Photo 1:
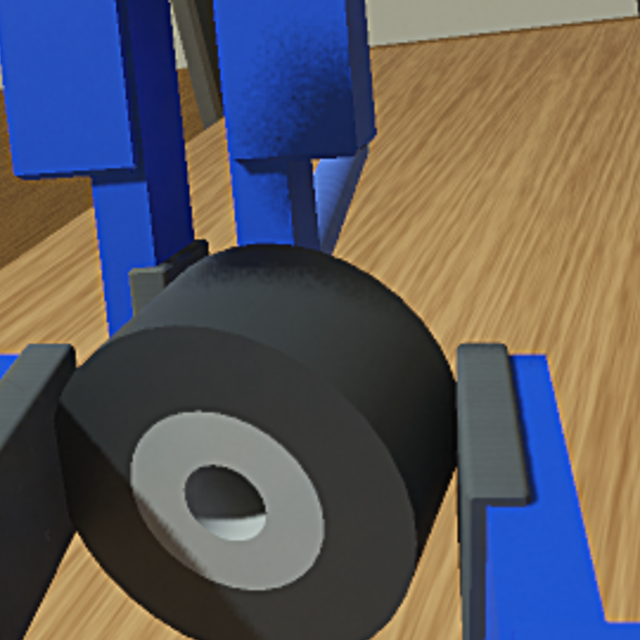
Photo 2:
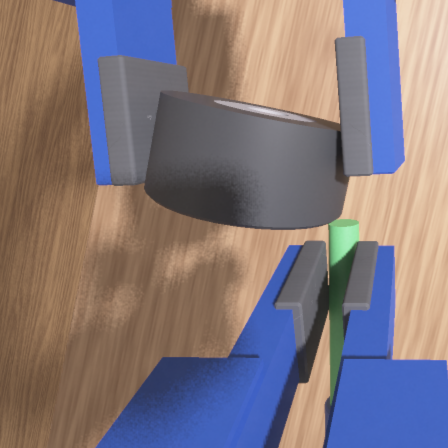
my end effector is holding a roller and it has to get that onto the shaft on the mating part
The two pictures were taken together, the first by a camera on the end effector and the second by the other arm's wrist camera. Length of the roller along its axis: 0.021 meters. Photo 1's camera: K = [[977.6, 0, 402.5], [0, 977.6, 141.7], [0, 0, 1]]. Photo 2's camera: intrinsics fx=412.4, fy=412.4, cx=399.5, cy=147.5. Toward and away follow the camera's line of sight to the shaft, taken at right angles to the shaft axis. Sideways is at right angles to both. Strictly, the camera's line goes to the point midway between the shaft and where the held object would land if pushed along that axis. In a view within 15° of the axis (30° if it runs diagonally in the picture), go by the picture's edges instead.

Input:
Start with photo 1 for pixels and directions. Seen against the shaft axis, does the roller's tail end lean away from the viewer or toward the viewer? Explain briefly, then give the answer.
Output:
Leading end at [299, 395]
20 mm back along its center line: [229, 496]
If it were straight, that would be at [266, 497]
The difference has a component of 14.2 px away from the viewer
At about 7.44 px/mm, that's 14.2 / 7.44 = 1.9 mm
Its tail end leans asin(1.9 / 20) = 5° that way, so its leading end points toward the viewer
=> Away
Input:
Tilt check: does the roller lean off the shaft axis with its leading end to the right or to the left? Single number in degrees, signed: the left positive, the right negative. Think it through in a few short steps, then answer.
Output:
Leading end at [299, 395]
20 mm back along its center line: [229, 496]
If it were straight, that would be at [266, 497]
The difference has a component of 34.8 px to the left
At about 9.09 px/mm, that's 34.8 / 9.09 = 3.8 mm
Its tail end leans asin(3.8 / 20) = 11° that way, so its leading end points to the right
=> -11
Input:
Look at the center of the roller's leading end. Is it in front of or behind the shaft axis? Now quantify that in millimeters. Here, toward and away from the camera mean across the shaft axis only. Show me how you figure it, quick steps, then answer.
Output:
Photo 1: leading end at [299, 395], shaft at [208, 482]
Photo 2: leading end at [250, 198], shaft at [343, 222]
Let g be the gap along the axis, d the offset away from photo 1's camera, and s the offset to the right in photo 1
s ≈ 7.5 mm
In photo 1 it looks -13.7 mm out along the axis: 0.65 g + 0.76 d - 0.03 s = -13.7
In photo 2 it looks 6.3 mm out along the axis: 0.97 g + 0.21 d + 0.15 s = 6.3
Solving: g = 11.3 mm, d = -27.4 mm
=> In front, 27.4 mm
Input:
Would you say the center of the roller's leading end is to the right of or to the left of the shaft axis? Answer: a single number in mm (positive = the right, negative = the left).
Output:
7.5
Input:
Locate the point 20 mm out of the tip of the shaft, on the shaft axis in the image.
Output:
[167, 581]
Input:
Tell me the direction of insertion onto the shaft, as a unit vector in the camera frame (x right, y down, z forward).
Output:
[0.08, -0.31, 0.95]
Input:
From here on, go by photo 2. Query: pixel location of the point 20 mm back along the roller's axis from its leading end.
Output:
[266, 116]
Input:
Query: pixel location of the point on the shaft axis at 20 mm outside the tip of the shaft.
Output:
[343, 154]
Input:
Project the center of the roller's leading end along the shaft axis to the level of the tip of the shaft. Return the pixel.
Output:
[251, 245]
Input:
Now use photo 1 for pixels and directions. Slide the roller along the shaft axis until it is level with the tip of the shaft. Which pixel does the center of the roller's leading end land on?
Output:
[314, 350]
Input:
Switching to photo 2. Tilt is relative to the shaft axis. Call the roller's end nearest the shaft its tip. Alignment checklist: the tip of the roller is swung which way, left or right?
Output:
left
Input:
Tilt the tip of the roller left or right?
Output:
Right
